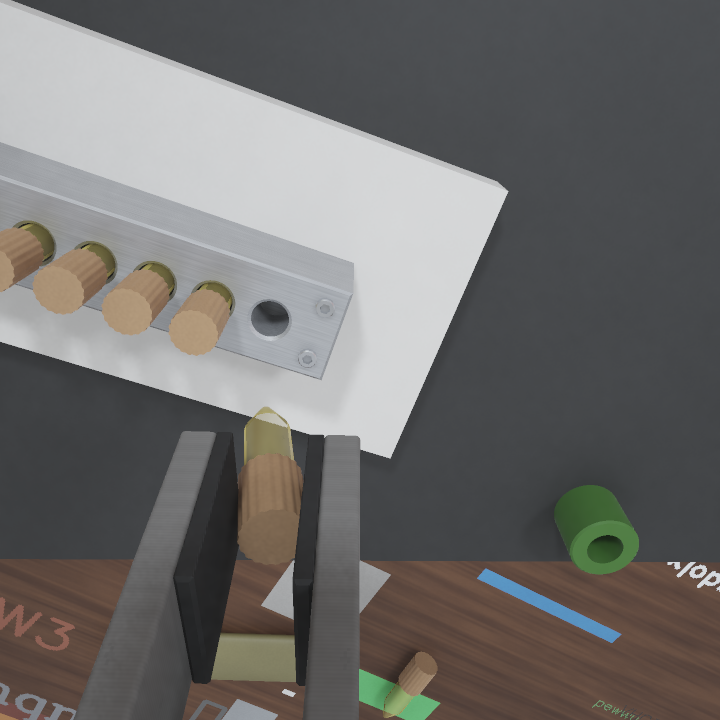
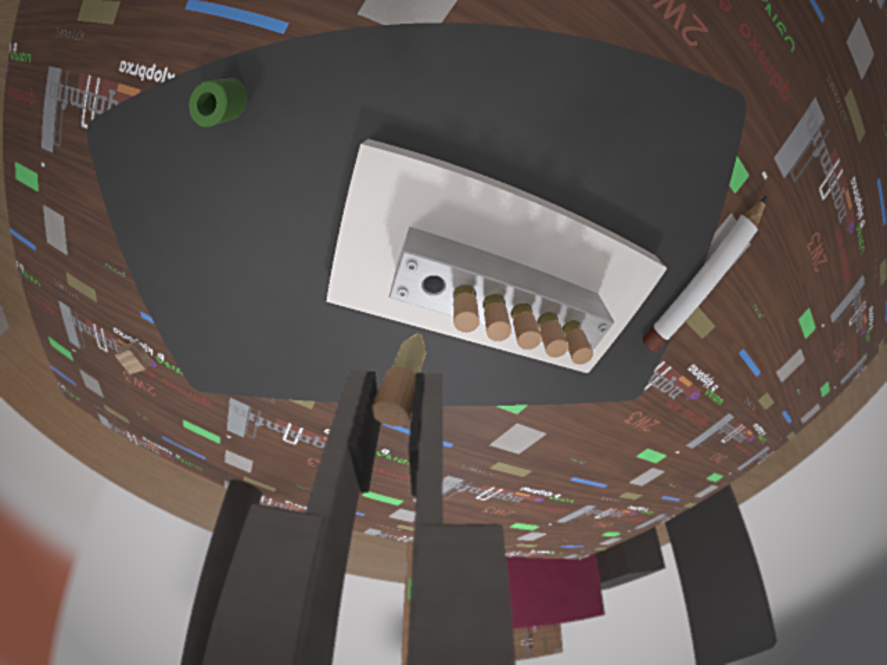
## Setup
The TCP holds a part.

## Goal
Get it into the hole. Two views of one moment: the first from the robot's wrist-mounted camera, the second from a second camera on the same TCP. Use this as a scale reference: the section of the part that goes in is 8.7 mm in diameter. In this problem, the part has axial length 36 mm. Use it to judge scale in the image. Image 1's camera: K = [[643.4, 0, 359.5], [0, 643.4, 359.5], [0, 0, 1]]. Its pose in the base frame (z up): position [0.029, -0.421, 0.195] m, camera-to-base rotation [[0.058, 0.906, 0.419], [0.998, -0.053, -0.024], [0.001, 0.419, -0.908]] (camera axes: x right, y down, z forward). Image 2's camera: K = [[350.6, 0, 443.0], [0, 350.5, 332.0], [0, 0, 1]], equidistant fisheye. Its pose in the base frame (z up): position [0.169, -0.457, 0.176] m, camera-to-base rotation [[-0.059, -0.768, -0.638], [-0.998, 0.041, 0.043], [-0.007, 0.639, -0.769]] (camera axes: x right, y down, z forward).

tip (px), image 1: (265, 411)
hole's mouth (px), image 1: (269, 320)
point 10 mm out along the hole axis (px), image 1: (264, 335)
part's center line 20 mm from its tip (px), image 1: (269, 472)
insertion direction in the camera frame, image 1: [0.00, -0.42, 0.91]
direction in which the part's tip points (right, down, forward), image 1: [-0.16, -0.46, 0.88]
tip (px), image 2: (418, 335)
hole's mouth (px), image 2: (433, 285)
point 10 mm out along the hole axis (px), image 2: (433, 298)
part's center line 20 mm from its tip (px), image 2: (404, 374)
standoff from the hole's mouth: 39.4 mm
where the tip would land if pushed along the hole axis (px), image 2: (424, 277)
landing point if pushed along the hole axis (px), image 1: (286, 335)

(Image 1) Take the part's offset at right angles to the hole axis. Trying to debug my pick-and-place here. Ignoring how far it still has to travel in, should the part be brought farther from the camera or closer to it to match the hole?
Closer

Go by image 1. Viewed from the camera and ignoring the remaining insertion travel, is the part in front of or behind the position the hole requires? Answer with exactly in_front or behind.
behind

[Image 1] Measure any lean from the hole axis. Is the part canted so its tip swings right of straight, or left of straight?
Left

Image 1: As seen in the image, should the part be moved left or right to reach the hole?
Left

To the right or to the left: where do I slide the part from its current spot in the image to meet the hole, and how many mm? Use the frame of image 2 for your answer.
To the right, 4.4 mm

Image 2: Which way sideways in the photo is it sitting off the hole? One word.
left
